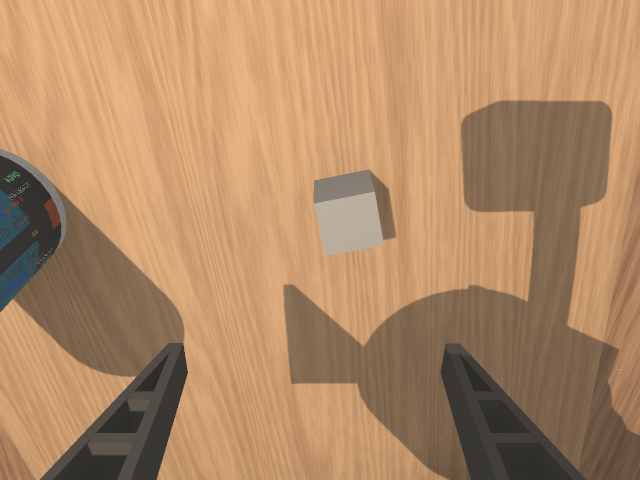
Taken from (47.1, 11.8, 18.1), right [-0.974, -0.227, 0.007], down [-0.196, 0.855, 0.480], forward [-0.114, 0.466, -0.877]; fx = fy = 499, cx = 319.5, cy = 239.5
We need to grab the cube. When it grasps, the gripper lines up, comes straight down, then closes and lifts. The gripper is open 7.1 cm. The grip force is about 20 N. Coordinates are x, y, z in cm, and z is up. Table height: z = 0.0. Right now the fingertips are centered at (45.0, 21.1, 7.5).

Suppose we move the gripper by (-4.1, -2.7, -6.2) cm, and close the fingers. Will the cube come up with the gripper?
No

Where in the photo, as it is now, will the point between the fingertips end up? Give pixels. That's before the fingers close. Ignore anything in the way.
(438, 207)

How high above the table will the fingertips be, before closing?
1.3 cm
